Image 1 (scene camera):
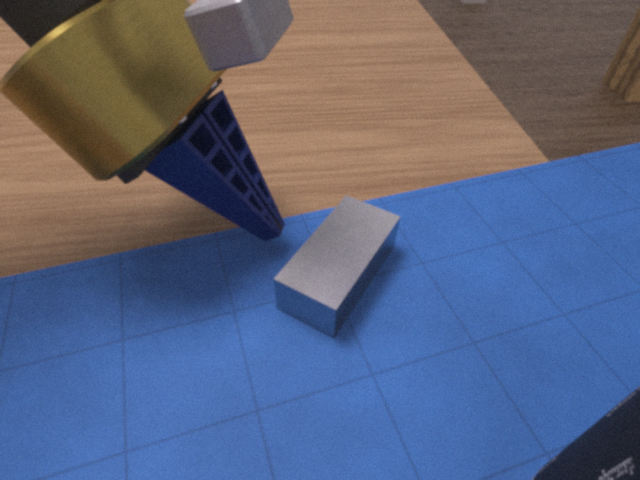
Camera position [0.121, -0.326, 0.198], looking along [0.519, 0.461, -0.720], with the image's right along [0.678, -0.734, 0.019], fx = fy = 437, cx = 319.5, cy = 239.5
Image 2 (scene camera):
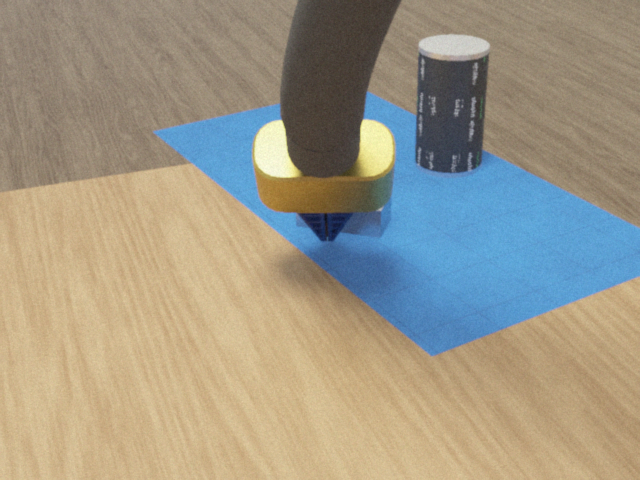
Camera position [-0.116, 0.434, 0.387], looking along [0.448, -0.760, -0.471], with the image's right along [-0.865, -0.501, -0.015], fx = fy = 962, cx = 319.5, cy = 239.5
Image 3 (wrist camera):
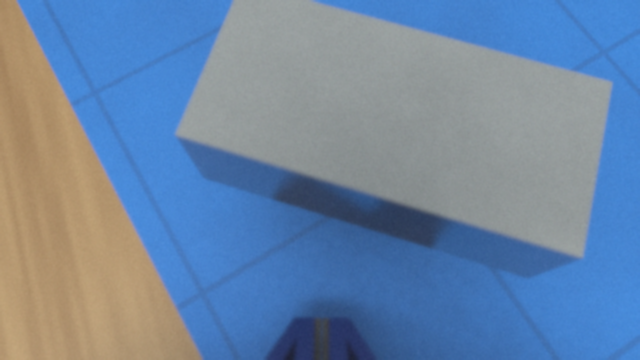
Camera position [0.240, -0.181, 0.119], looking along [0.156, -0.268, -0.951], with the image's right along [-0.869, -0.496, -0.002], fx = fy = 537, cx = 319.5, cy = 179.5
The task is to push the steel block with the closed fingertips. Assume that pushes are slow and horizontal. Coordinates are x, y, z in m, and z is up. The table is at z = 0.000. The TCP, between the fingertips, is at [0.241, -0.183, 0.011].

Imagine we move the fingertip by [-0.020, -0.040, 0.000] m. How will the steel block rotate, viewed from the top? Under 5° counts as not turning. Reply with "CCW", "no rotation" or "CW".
CCW

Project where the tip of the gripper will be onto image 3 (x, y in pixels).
[502, 222]

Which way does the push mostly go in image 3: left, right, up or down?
right

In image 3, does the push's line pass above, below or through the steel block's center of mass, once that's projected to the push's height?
Below it

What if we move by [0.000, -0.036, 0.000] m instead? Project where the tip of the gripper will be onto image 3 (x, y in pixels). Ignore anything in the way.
[406, 188]
